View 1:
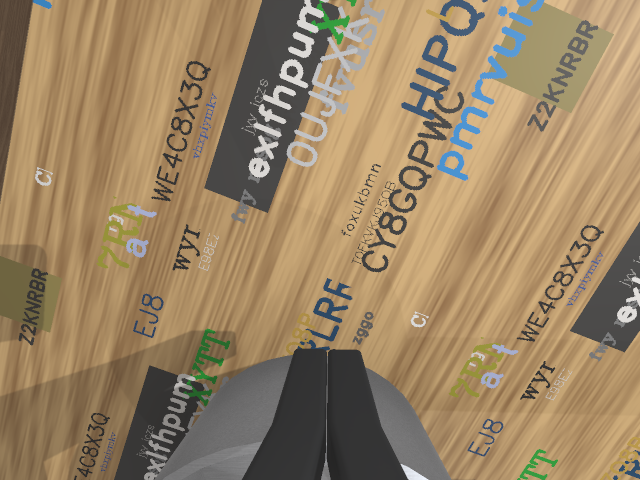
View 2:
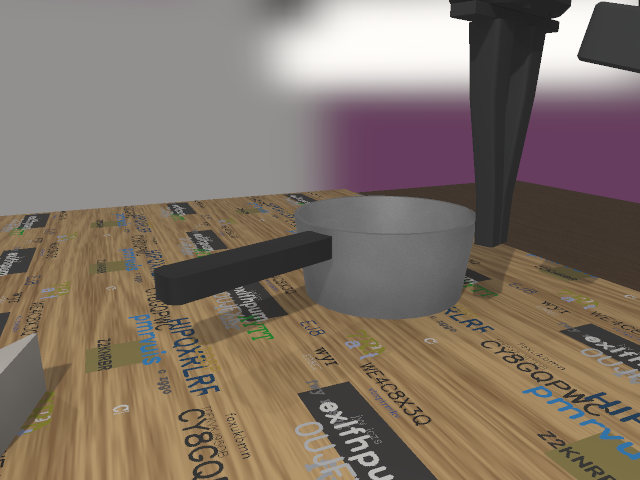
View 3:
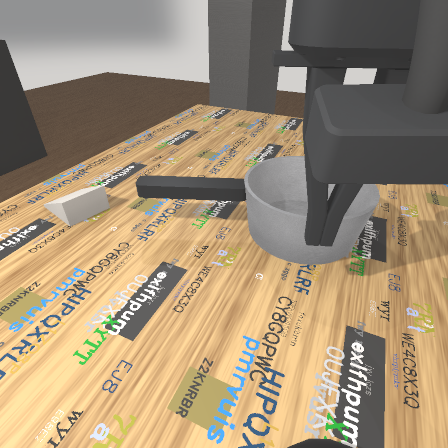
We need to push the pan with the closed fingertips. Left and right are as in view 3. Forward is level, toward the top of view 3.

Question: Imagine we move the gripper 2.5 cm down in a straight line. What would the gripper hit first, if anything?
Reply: Nothing
